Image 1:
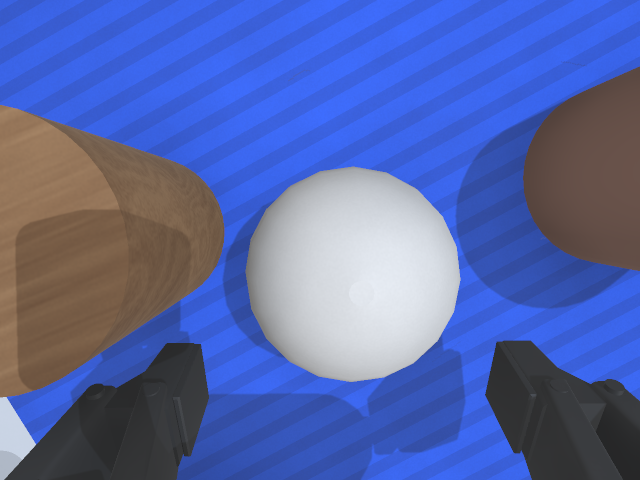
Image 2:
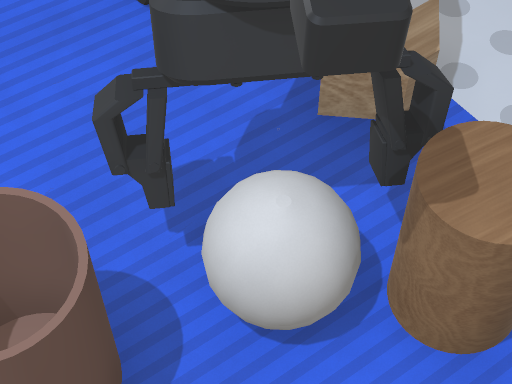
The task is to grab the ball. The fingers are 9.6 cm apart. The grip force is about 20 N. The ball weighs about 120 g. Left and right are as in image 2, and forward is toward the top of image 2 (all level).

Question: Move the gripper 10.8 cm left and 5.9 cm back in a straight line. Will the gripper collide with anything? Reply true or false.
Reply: true
